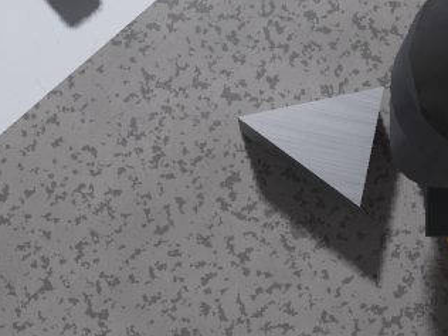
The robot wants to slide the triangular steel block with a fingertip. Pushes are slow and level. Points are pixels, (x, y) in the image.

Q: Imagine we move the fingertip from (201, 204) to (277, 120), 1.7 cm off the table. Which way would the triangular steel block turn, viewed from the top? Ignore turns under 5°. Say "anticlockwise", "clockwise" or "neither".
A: clockwise
